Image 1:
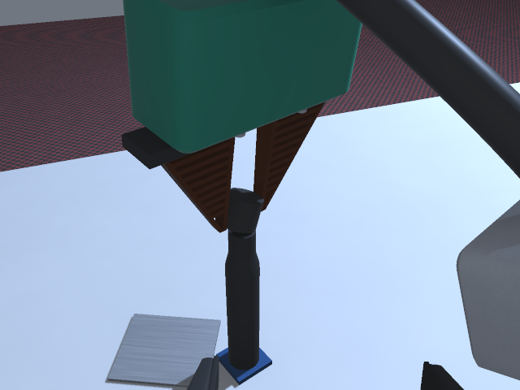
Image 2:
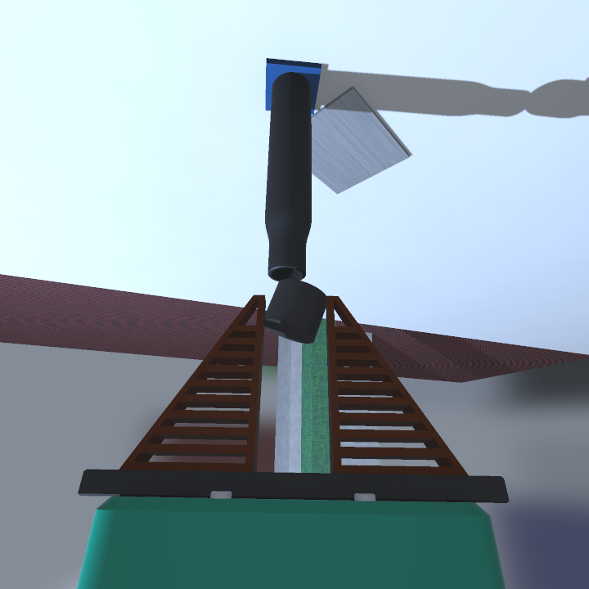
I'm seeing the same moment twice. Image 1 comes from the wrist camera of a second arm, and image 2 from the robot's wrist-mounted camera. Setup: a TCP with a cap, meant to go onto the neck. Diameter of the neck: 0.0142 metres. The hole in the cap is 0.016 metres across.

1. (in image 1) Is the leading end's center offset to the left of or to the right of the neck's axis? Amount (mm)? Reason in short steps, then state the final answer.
Leading end at (237, 224), neck at (241, 230)
Gap along the axis ≈ 8.4 mm
Pushed straight on, it lands at (237, 238)
Its miss has a component of 4.3 px to the left
Scale that way ≈ 2.0 px/mm
Offset = 4.3 / 2.0 = 2.2 mm
Answer: 2.2 mm left
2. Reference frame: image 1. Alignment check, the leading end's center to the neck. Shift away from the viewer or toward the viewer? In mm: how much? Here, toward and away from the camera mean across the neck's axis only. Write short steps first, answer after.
Image 1: leading end at (237, 224), neck at (241, 230)
Image 2: leading end at (303, 292), neck at (286, 275)
Let g be the gap along the axis, d the offset away from image 1's camera, and s the offset to the right in image 1
s ≈ -2.1 mm
In image 1 it looks 2.7 mm out along the axis: 0.8 g + 0.6 d = 2.7
In image 2 it looks 5.8 mm across the axis (right is positive): -0.62 d - 0.78 s = 5.8
Solving: g = 8.4 mm, d = -6.7 mm
Answer: 6.7 mm away
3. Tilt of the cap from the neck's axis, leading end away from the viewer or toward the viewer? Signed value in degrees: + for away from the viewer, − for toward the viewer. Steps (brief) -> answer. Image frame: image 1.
Leading end at (237, 224)
10 mm back along its center line: (242, 205)
If it were straight, that would be at (236, 207)
The difference has a component of 2.4 px away from the viewer
At about 1.18 px/mm, that's 2.4 / 1.18 = 2.0 mm
Its tail end leans asin(2.0 / 10) = 12° that way, so its leading end points toward the viewer
Answer: -12
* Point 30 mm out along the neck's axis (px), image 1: (240, 179)
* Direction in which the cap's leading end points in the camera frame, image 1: [-0.25, 0.91, 0.32]
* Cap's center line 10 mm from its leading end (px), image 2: (293, 317)
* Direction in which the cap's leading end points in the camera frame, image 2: [0.34, -0.86, 0.37]
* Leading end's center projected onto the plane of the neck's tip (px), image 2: (303, 270)
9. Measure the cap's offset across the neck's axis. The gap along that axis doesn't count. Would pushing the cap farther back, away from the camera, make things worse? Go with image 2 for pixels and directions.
No
